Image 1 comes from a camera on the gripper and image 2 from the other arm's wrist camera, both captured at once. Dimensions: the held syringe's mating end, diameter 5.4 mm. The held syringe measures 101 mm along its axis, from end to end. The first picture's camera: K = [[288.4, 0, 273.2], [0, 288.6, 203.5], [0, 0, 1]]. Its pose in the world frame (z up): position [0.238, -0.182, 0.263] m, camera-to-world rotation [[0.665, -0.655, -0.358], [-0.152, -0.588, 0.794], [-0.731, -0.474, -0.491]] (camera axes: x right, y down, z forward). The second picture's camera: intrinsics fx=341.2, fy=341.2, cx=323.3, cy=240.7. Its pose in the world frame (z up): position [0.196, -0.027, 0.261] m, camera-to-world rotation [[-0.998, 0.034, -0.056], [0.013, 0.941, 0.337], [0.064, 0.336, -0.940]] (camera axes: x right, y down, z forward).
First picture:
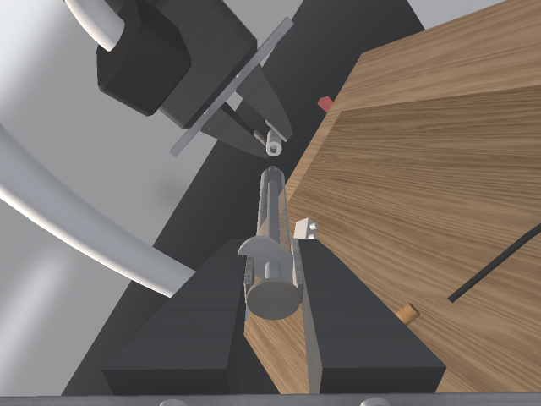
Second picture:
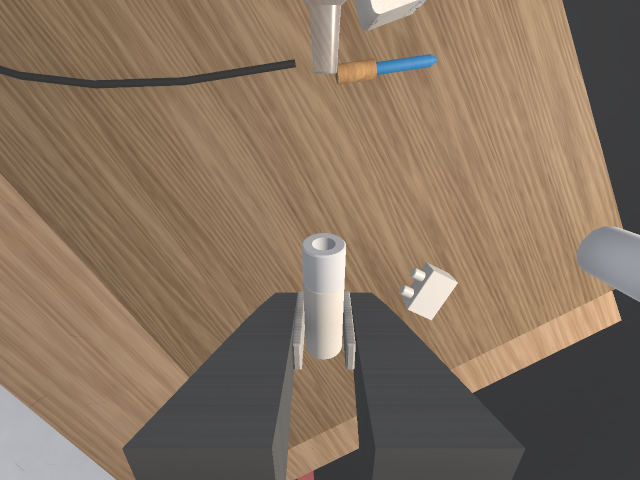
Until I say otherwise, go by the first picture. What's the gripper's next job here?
It's lined up and straight, so push it straight in.
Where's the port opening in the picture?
(273, 149)
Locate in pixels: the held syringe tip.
(272, 169)
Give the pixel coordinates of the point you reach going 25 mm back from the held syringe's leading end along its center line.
(272, 187)
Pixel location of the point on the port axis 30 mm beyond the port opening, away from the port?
(273, 164)
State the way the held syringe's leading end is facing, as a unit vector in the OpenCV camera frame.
[0.00, -0.48, 0.88]
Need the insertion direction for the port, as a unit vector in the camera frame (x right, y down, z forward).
[0.01, -0.47, 0.88]
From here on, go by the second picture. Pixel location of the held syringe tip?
(325, 72)
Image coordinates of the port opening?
(323, 243)
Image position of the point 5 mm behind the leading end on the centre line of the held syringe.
(325, 41)
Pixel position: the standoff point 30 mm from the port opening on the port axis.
(324, 118)
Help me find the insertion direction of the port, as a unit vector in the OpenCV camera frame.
[0.00, 0.84, 0.54]
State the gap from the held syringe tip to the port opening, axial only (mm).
38.4
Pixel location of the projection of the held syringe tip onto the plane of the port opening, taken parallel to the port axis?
(324, 244)
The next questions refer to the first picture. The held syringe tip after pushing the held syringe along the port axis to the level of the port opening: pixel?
(273, 149)
